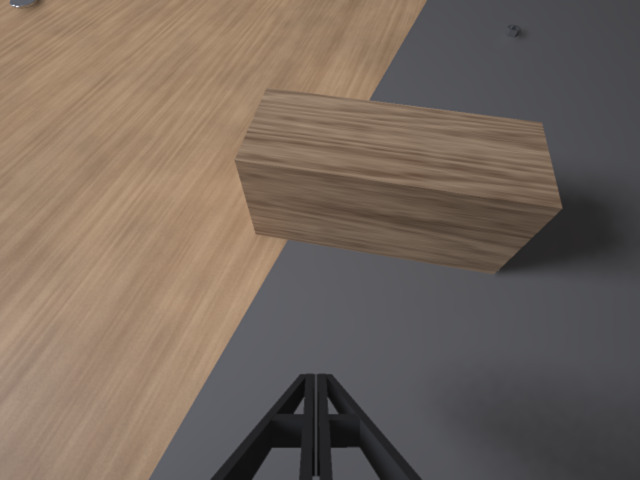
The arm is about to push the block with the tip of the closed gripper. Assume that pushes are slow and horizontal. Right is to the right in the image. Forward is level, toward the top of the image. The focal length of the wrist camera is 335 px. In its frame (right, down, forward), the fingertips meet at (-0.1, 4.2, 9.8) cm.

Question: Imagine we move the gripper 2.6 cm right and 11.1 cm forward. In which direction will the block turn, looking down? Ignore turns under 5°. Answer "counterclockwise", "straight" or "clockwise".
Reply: clockwise

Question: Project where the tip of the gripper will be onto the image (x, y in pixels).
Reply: (372, 127)

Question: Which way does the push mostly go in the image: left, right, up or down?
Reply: up

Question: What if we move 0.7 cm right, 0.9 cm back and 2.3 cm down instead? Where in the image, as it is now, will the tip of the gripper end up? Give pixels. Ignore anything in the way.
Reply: (336, 422)

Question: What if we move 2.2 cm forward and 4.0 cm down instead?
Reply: (316, 341)

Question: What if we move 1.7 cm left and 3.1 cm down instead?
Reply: (270, 395)
